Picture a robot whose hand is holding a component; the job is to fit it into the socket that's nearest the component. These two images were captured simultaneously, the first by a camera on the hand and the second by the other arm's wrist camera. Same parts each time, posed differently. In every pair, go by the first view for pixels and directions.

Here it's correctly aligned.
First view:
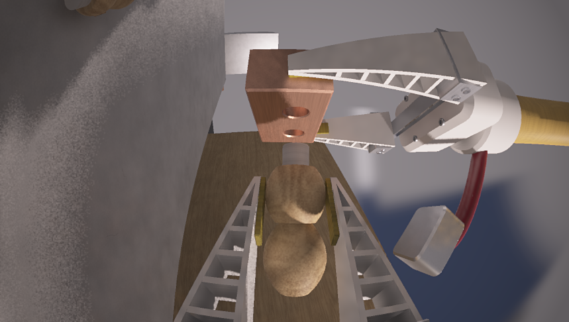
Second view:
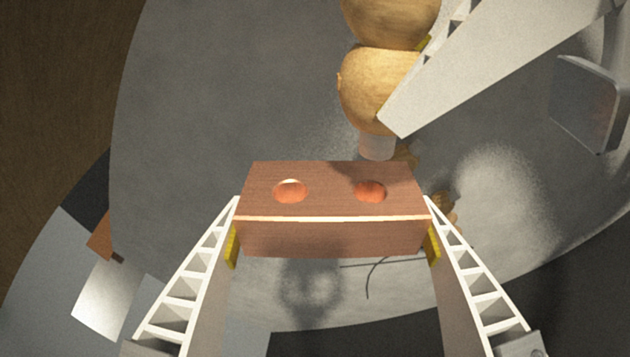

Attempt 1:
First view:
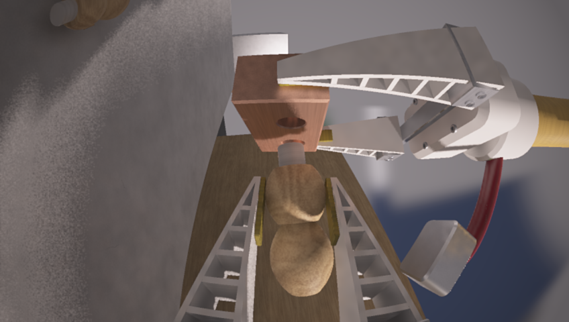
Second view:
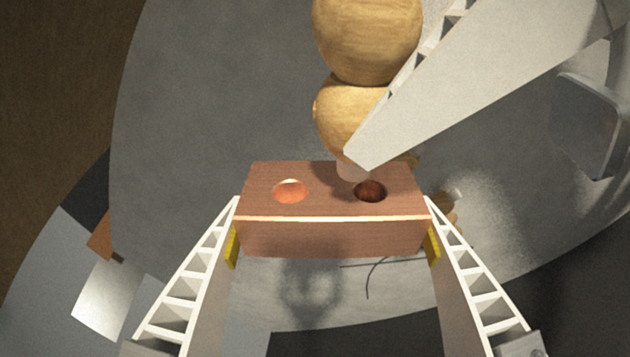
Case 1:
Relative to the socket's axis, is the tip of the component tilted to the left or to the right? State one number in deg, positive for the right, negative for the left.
-6

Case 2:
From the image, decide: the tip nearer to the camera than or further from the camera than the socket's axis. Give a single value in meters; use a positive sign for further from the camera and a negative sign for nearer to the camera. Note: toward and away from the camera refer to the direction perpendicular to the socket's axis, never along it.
0.007

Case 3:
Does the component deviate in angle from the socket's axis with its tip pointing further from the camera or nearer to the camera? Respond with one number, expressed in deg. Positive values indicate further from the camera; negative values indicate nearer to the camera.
0
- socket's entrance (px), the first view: (291, 123)
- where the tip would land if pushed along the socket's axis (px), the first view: (290, 128)
